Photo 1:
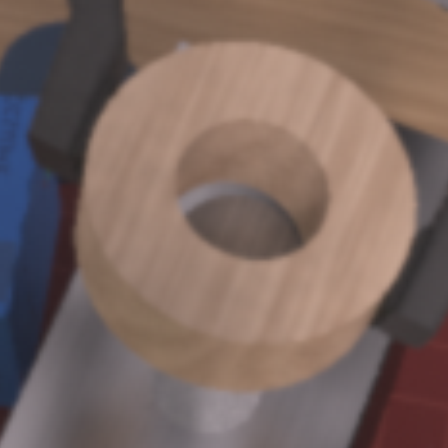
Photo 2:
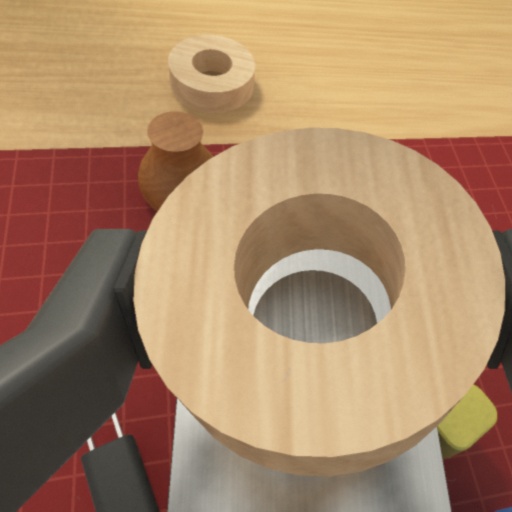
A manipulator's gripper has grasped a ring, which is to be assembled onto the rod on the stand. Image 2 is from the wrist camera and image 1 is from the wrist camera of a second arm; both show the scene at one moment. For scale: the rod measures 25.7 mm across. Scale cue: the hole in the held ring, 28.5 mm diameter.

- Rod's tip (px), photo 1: [235, 252]
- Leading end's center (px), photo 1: [231, 247]
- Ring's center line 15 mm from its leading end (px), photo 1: [247, 204]
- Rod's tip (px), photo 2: [315, 325]
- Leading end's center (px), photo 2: [319, 310]
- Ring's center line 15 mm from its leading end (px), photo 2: [319, 275]
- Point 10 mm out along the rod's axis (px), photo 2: [318, 304]
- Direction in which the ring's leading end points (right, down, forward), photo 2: [0.00, 0.52, 0.85]
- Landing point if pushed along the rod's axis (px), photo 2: [318, 318]
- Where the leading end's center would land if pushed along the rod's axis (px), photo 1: [229, 257]
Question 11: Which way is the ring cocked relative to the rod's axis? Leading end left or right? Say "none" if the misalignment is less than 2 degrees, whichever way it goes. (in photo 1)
Left
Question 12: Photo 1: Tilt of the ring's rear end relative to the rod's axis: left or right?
Right
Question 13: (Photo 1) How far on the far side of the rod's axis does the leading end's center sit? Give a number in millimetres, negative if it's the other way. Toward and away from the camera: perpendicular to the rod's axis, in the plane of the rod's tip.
-1.4
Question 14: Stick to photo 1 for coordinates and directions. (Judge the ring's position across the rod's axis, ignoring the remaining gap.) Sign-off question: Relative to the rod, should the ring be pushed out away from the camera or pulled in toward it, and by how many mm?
Out away from the camera, 1.4 mm
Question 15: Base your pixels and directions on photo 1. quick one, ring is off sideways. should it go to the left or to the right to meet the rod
to the right
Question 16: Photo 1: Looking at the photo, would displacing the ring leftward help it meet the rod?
No
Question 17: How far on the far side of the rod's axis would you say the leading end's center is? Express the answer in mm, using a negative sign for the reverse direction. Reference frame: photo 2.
+1.7
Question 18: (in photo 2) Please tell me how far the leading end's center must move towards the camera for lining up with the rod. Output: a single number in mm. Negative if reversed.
+1.7
